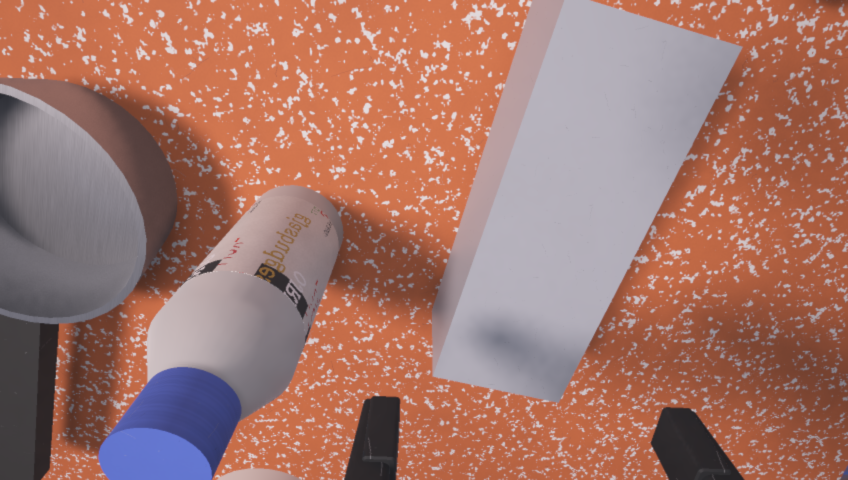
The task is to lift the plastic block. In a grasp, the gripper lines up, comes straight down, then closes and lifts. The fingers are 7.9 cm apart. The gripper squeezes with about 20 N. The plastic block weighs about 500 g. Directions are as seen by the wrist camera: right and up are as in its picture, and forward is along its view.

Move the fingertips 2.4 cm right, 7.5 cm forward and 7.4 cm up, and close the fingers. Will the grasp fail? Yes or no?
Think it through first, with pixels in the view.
Open fingertips: (459, 196) and (628, 204)
Their height above the table: 1.8 cm
Way in: clear.
The fingers overlap it by 3.6 cm from their tips.
Width at the pads: 6.6 cm
Once gripped, the pads press on it about 10° from head-on.
Weight: about 500 g
Center of mass: (546, 212), 0.3 cm horizontally from the middle of where it's gripped
The pads can hold that.
Answer: No

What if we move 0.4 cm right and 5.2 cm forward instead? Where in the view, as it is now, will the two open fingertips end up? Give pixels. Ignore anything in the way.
(416, 369) and (605, 376)

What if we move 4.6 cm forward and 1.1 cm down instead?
(405, 400) and (600, 407)

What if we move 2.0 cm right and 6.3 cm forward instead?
(453, 362) and (632, 370)

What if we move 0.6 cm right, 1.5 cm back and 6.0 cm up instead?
(420, 218) and (705, 231)

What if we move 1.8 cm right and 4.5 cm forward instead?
(451, 374) and (647, 382)
